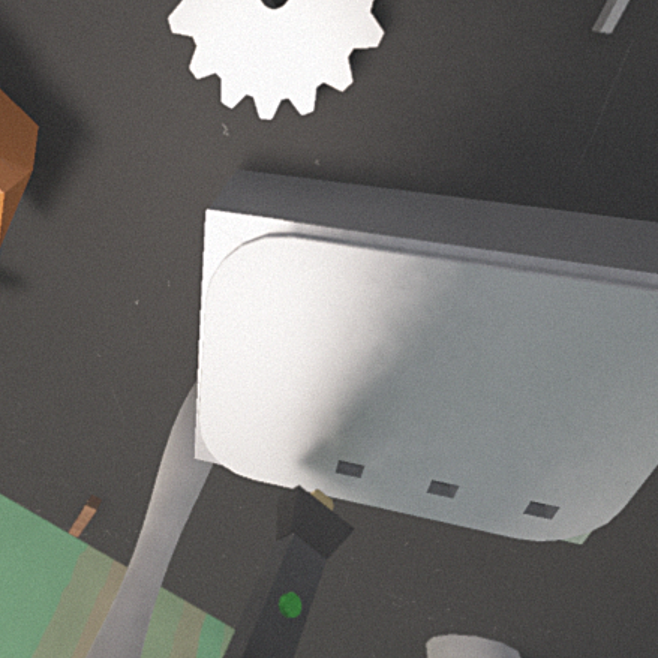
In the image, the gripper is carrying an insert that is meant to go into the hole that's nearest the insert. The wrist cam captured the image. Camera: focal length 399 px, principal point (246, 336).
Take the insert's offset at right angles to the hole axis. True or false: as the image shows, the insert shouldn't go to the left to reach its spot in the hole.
True
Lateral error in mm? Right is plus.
-7.5 mm
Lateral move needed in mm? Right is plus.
7.5 mm
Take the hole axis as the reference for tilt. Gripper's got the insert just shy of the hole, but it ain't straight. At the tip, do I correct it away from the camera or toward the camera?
Away
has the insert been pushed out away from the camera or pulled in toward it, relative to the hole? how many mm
pushed out away from the camera, 2.0 mm
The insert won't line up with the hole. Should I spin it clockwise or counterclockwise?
Spin it 25.7° counterclockwise.
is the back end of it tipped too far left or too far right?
left
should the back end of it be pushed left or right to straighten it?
right
